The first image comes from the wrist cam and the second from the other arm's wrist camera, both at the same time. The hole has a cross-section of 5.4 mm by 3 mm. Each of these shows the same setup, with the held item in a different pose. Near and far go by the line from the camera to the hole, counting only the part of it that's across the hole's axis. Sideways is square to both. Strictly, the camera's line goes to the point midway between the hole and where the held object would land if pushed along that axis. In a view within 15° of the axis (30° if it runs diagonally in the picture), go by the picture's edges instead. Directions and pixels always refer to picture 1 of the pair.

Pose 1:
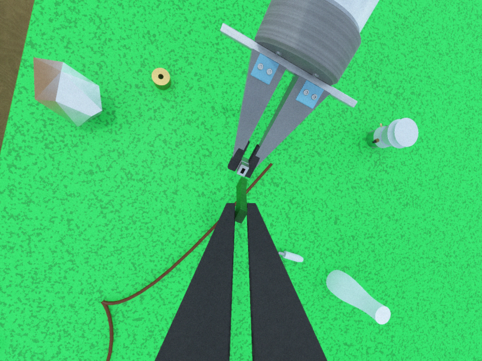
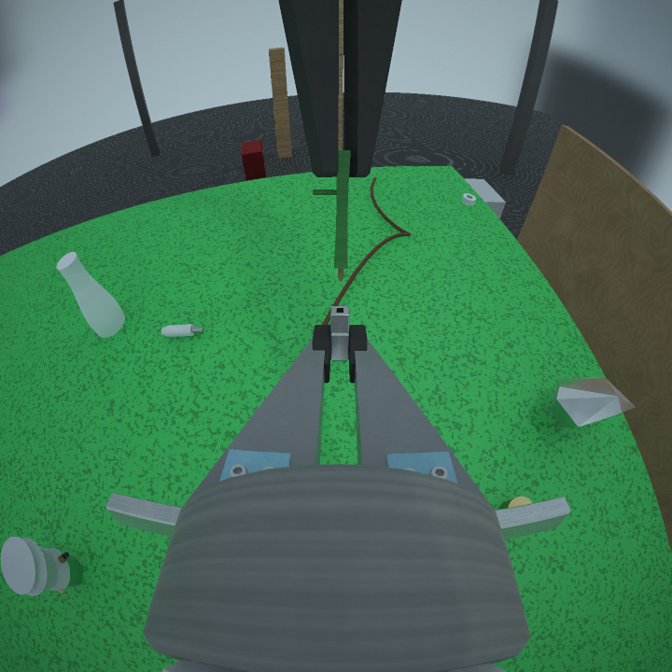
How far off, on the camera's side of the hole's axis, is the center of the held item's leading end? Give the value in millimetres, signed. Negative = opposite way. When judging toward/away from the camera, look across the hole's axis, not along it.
-1.8

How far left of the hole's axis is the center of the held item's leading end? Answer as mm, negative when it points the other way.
+1.0

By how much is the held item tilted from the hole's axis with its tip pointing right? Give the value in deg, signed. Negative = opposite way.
+1
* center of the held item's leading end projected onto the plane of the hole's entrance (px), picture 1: [241, 172]

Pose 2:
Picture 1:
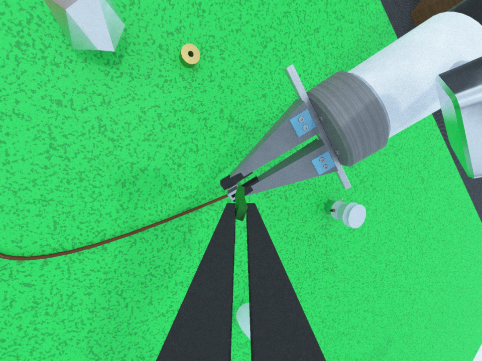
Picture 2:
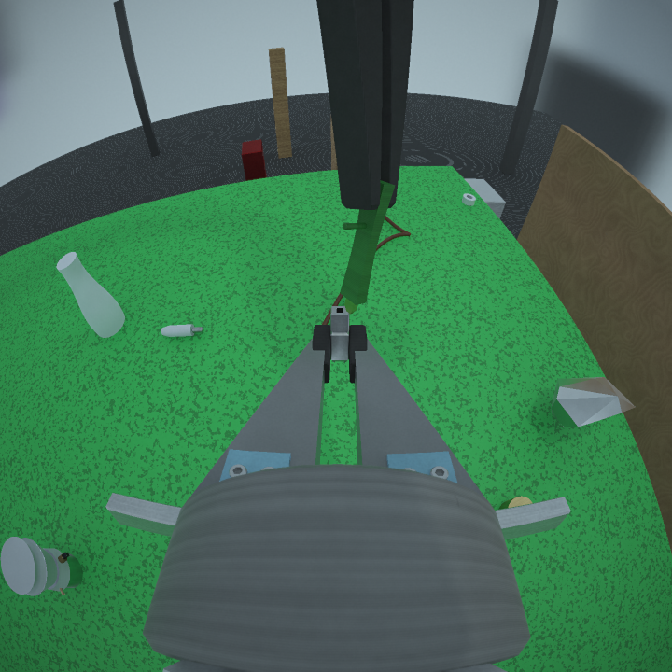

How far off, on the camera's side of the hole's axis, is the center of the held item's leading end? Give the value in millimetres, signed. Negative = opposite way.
+7.7

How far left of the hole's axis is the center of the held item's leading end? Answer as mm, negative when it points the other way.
-4.3

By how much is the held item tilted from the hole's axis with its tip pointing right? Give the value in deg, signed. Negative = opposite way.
-1
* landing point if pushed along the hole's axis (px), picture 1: [239, 188]

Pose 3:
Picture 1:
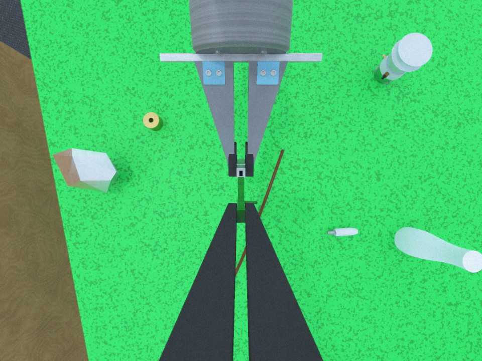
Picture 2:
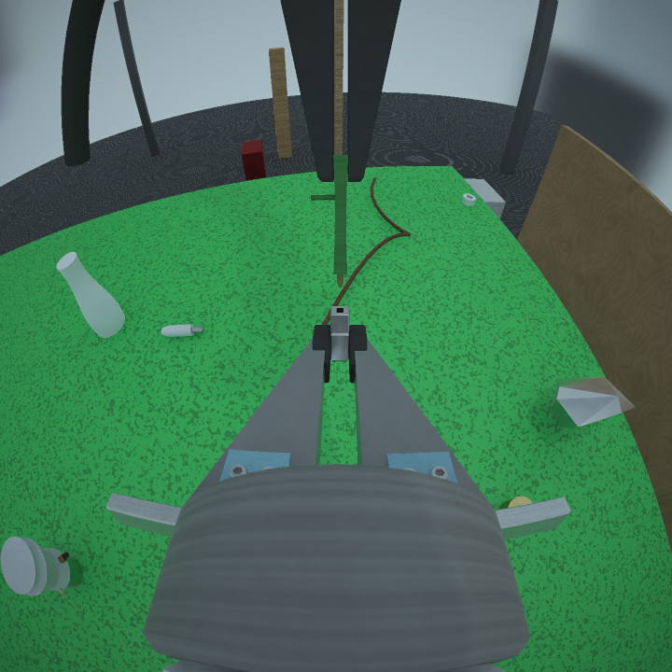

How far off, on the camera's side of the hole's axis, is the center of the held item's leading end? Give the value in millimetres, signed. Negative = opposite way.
0.0

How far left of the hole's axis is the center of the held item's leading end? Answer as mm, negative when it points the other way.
0.0

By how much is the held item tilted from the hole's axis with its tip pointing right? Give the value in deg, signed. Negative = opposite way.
0
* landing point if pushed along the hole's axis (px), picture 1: [241, 173]

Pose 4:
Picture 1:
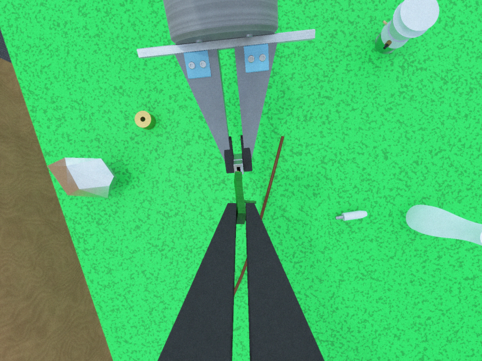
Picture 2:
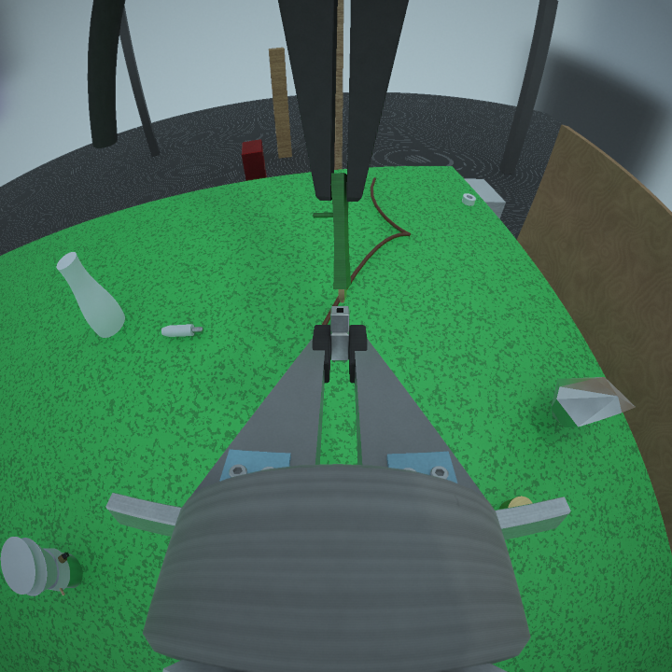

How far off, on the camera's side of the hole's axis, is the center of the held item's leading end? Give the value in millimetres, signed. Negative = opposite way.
-0.1

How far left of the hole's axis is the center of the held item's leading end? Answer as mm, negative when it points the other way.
+1.1

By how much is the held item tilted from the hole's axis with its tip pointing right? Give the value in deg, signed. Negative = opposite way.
-2
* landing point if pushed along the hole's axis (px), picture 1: [237, 169]

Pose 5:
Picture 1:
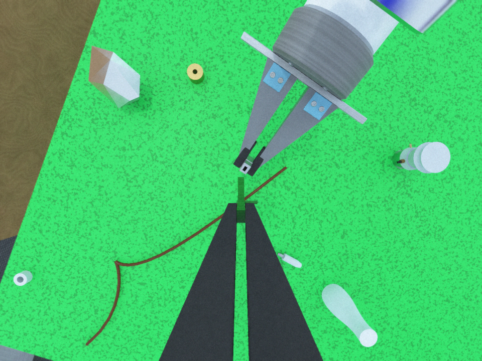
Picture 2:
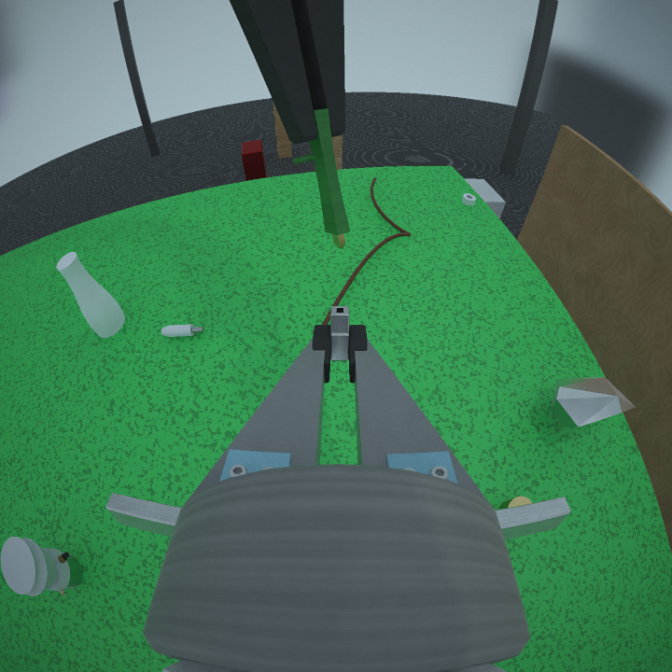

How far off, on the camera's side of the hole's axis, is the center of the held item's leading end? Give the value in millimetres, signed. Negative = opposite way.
+3.6

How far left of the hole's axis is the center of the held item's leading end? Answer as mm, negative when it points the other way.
-0.6

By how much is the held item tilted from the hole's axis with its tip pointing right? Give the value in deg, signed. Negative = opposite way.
-11
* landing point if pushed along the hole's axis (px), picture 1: [246, 166]
